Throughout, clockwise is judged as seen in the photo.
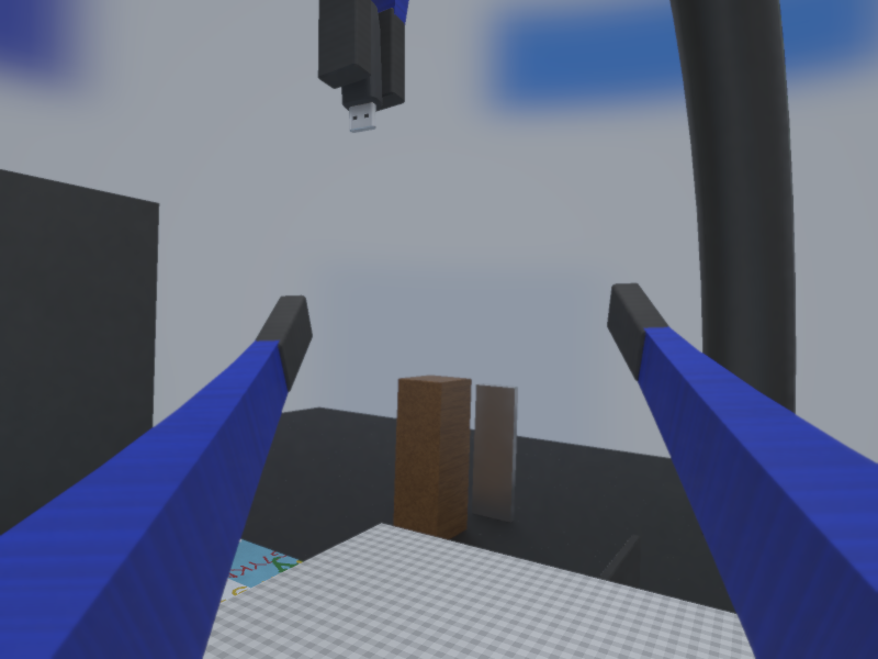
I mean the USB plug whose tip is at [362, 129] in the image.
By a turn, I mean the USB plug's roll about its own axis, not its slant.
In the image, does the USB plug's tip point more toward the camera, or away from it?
toward
